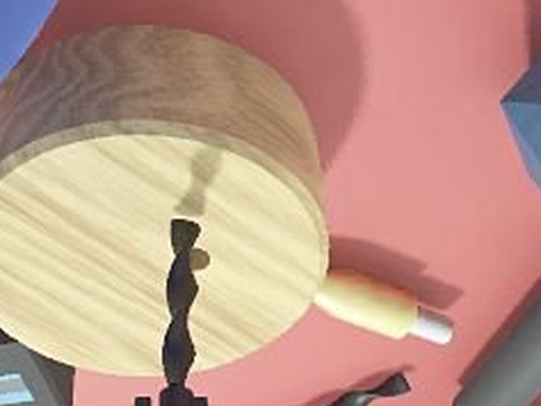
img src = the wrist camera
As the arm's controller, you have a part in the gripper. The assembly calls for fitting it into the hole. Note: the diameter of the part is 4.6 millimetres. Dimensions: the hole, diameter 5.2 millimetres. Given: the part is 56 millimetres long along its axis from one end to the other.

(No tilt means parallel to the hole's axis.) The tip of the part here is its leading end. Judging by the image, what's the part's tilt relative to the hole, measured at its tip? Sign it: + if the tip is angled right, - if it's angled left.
2°
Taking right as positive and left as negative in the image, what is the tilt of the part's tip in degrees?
2°
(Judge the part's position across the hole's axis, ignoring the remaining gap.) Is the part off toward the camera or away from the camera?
toward the camera
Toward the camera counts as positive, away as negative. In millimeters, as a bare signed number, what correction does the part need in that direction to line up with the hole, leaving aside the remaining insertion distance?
-9.4
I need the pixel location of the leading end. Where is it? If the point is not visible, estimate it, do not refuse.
x=185, y=224
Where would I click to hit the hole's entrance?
x=193, y=260
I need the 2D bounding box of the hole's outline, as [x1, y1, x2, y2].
[177, 248, 210, 271]
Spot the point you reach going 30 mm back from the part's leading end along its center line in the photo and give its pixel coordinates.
x=177, y=388
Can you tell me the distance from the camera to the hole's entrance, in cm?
17.2 cm
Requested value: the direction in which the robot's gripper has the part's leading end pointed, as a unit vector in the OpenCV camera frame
[0.04, -0.78, 0.62]
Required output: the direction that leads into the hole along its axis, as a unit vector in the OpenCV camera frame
[0.00, -0.78, 0.62]
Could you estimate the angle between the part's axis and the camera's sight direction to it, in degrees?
45°
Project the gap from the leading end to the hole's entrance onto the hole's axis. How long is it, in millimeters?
1.5 mm
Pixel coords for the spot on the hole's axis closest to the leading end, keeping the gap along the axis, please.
x=193, y=267
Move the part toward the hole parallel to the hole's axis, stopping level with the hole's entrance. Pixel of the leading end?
x=185, y=217
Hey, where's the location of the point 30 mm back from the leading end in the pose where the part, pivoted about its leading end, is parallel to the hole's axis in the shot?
x=187, y=389
